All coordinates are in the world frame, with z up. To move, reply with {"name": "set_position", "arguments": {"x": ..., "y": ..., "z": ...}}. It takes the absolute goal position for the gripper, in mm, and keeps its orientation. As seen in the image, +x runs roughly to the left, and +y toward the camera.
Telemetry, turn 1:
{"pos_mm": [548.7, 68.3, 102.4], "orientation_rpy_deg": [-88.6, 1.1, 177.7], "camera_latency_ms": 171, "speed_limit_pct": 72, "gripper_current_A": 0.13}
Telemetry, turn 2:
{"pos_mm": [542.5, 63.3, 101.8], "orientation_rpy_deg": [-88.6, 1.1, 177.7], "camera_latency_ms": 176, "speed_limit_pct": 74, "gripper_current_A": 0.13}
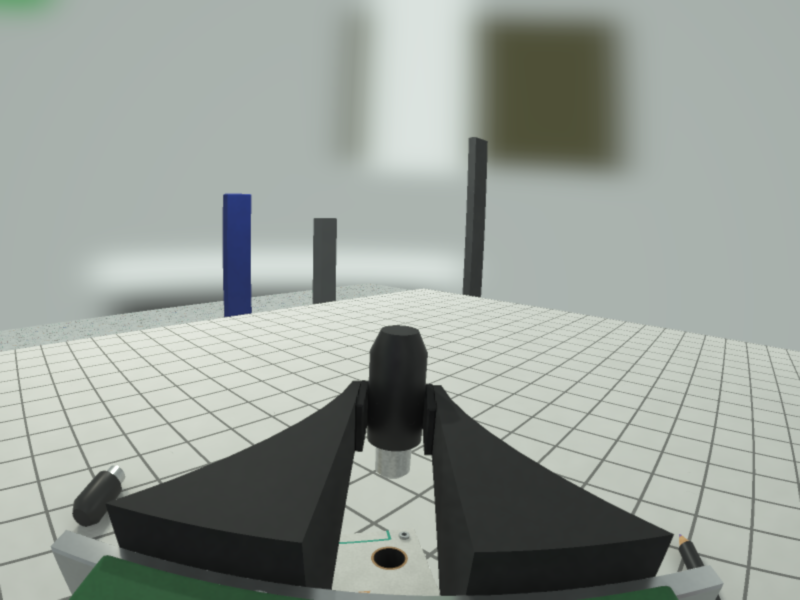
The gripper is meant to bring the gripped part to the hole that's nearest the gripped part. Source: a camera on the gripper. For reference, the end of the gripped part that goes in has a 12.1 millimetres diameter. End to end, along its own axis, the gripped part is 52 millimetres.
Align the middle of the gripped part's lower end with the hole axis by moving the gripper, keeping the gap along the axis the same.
{"name": "set_position", "arguments": {"x": 542.6, "y": 64.2, "z": 101.8}}

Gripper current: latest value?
0.13 A

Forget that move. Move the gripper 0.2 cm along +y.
{"name": "set_position", "arguments": {"x": 542.5, "y": 65.3, "z": 101.8}}
